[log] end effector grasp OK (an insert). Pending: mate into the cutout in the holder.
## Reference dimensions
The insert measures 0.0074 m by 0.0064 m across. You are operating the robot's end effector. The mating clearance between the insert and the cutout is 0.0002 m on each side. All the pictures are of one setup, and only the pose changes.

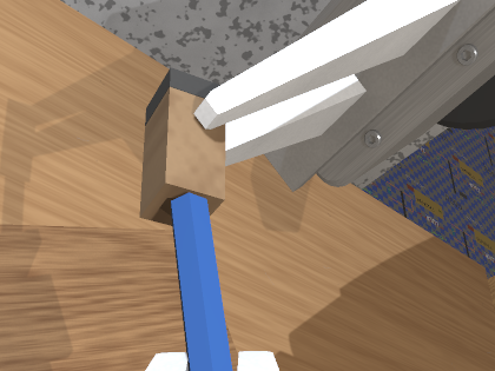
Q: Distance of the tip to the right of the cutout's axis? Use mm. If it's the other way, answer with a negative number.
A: 1.3

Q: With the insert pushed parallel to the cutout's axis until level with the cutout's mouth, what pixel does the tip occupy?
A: (189, 199)

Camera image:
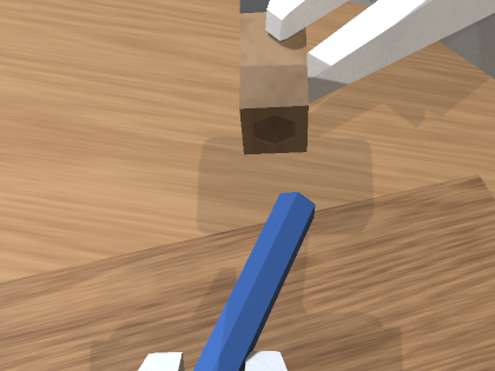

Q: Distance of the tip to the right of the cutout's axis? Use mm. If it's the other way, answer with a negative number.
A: 3.6

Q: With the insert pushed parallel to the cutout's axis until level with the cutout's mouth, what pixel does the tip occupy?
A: (295, 142)

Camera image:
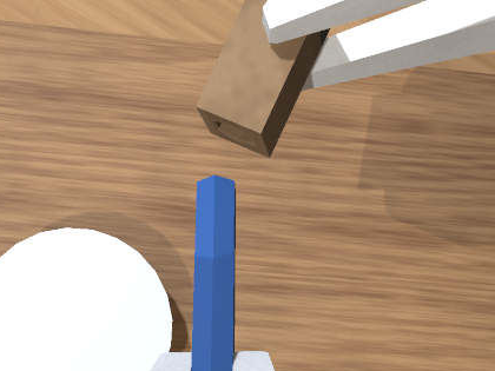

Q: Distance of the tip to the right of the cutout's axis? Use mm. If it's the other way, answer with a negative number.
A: 1.1

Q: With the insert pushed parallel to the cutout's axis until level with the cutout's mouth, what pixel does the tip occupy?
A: (238, 140)

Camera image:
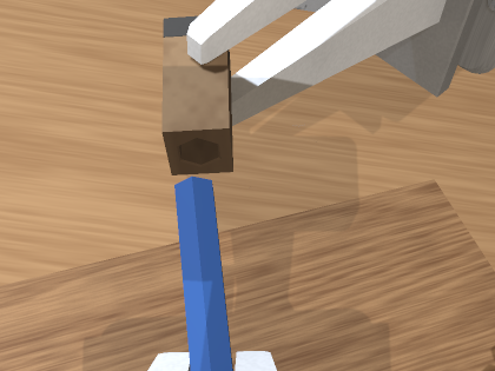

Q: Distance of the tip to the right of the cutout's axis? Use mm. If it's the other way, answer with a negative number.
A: -0.9

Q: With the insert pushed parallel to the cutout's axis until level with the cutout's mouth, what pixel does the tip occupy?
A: (194, 145)

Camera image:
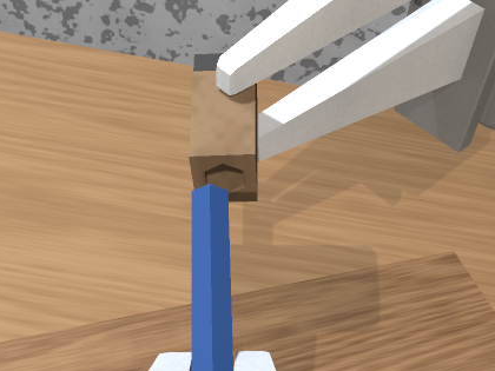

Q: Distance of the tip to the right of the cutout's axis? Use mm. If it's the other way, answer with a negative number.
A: -2.5

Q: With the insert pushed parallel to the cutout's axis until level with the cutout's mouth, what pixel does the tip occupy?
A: (210, 174)

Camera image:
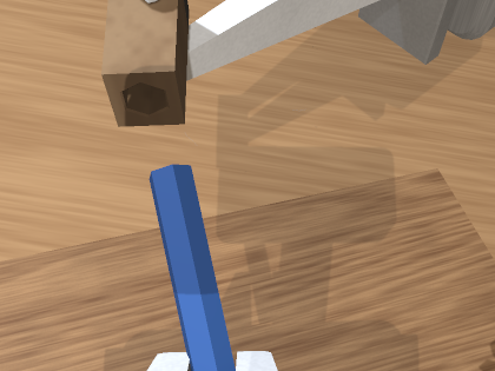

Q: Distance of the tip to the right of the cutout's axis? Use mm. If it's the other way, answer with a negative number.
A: 4.6

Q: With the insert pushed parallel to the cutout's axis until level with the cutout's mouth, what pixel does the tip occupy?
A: (172, 105)

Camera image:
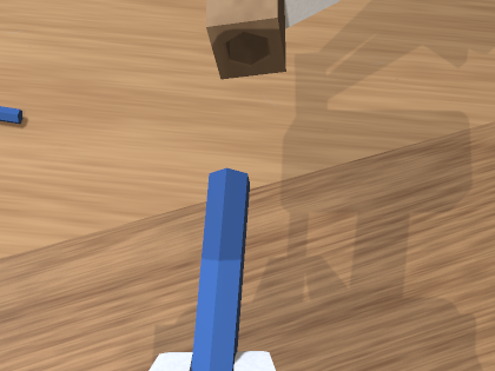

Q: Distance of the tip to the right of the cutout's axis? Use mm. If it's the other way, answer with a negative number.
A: -2.9

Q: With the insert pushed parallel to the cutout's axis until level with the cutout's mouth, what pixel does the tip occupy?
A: (230, 77)

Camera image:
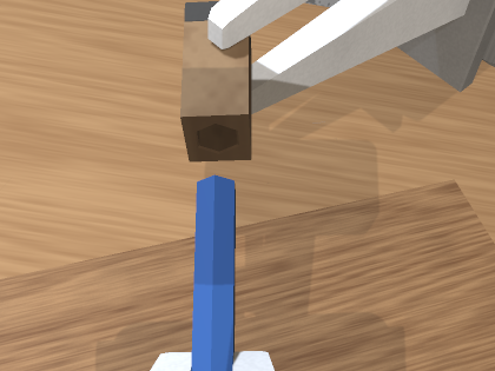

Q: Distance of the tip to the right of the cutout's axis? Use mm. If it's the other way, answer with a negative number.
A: 0.0

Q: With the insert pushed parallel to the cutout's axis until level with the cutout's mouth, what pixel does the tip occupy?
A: (217, 139)
